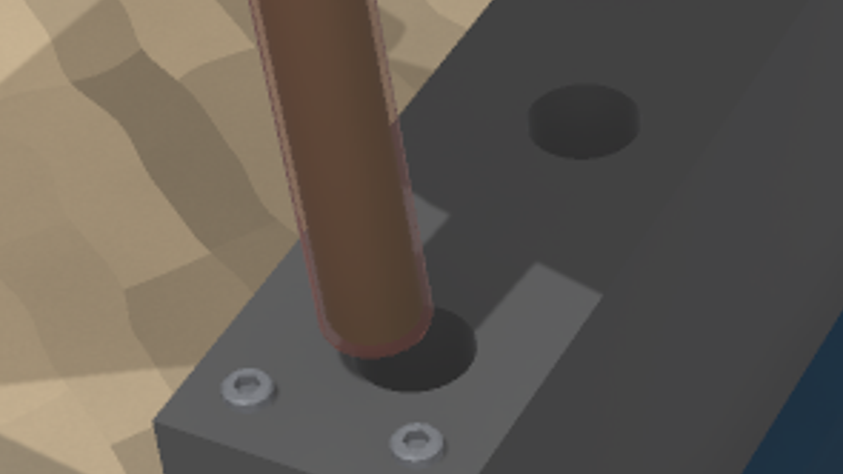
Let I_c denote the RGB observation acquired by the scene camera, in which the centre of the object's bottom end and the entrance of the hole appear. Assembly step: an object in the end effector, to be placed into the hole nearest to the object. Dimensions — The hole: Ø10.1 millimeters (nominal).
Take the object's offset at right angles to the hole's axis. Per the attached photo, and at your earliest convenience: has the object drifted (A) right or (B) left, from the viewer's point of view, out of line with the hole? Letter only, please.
B
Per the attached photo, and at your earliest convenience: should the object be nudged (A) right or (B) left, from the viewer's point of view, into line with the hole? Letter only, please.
A
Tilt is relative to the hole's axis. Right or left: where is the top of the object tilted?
left
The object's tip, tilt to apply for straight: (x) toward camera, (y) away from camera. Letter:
y
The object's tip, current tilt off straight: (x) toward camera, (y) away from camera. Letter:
x
